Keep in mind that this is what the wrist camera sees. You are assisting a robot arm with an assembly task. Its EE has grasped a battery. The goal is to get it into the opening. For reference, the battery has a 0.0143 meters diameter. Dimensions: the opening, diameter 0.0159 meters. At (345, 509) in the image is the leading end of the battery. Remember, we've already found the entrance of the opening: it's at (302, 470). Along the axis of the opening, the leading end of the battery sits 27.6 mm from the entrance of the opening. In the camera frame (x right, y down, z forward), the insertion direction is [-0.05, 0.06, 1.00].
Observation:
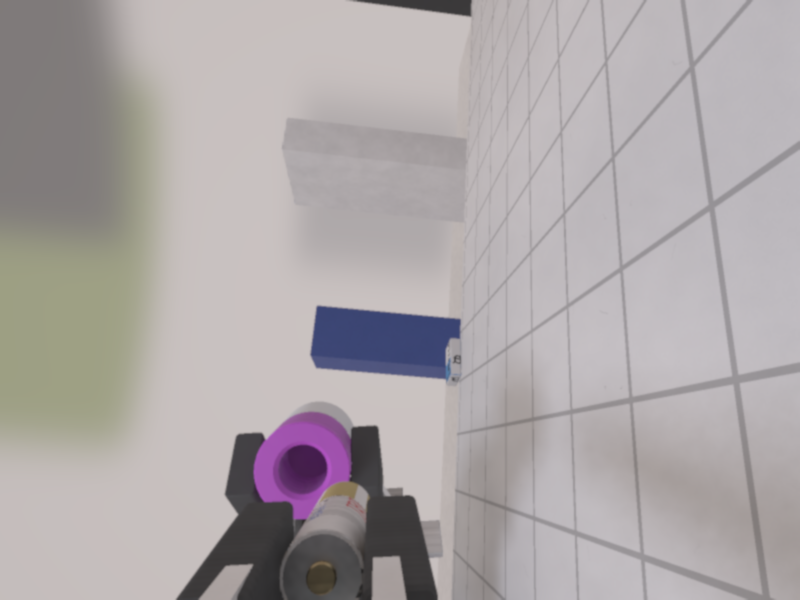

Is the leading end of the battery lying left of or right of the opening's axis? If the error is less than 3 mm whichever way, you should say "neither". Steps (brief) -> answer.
Tip at (345, 509), opening at (302, 470)
Gap along the axis ≈ 27.6 mm
Pushed straight in, it lands at (350, 477)
Its miss has a component of 47.8 px right
Scale that way ≈ 3.12 px/mm
Offset = 47.8 / 3.12 = 15.3 mm
So: right
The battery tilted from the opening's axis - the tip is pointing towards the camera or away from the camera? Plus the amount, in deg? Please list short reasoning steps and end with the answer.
If it were straight, the battery would be seen about 20° from end-on
It's seen about 12° from end-on
Its tail end leans 20 - 12 = 8° towards the camera, so its tip points away from the camera
So: 8° away
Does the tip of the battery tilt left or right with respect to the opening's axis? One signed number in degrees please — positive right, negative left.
3
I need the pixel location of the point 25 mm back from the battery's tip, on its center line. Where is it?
(336, 535)
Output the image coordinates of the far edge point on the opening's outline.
(294, 494)
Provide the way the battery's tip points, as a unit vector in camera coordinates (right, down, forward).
[-0.03, 0.20, 0.98]
